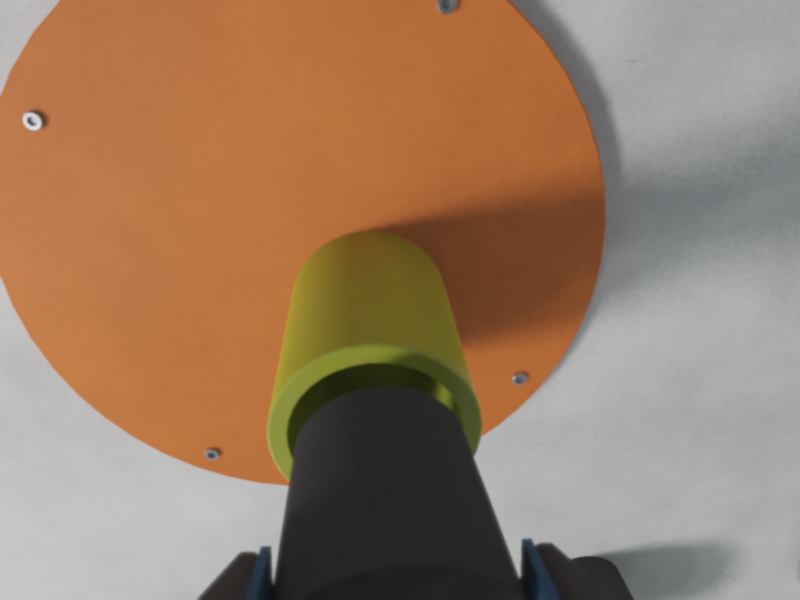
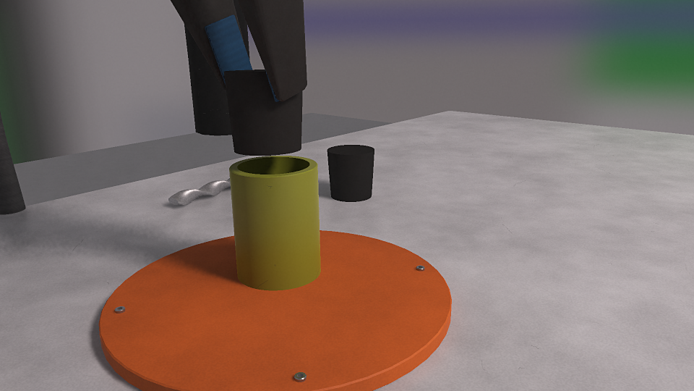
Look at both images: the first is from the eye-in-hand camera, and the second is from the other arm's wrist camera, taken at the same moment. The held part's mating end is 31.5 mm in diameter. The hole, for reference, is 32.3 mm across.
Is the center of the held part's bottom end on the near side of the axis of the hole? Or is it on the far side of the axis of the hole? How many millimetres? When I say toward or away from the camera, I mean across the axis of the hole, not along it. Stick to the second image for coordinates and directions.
0.8 mm to the near side
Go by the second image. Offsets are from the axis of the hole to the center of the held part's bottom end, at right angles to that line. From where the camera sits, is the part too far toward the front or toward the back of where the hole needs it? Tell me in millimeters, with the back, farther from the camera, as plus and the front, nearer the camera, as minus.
-0.8 mm
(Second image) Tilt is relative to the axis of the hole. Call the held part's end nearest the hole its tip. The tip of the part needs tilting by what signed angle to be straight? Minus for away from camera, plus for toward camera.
-3°
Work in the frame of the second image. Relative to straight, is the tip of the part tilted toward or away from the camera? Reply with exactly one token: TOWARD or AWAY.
TOWARD
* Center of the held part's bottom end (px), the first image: [381, 454]
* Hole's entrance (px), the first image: [375, 436]
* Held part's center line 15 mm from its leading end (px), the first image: [388, 526]
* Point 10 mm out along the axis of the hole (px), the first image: [377, 476]
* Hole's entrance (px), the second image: [273, 165]
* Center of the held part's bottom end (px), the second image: [268, 149]
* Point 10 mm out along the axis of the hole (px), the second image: [272, 143]
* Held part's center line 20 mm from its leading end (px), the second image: [265, 103]
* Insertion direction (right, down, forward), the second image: [0.01, 0.96, 0.29]
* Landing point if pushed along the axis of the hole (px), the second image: [268, 165]
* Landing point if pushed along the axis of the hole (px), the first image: [379, 426]
